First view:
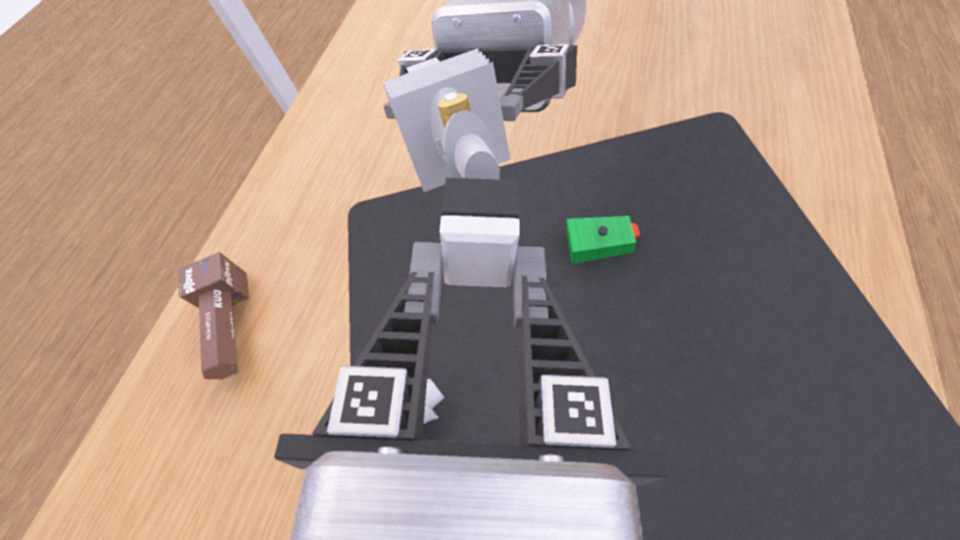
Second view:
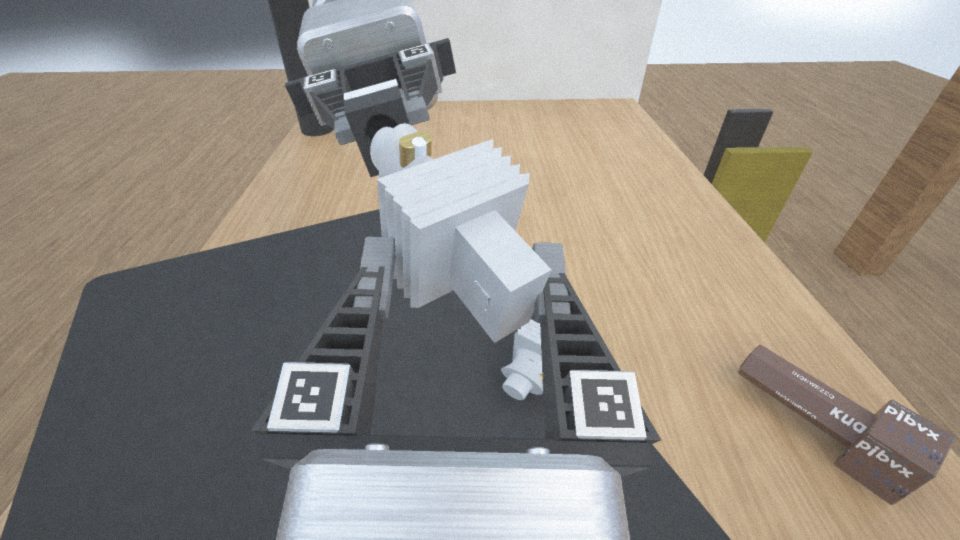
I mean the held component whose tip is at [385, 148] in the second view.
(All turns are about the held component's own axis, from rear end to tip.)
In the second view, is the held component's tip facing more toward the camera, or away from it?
Away

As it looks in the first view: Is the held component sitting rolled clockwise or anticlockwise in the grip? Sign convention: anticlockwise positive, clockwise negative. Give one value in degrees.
5

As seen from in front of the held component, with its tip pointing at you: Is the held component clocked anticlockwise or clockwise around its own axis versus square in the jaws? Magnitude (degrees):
5 degrees anticlockwise

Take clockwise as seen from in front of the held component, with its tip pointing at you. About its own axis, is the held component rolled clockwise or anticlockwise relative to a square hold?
Anticlockwise
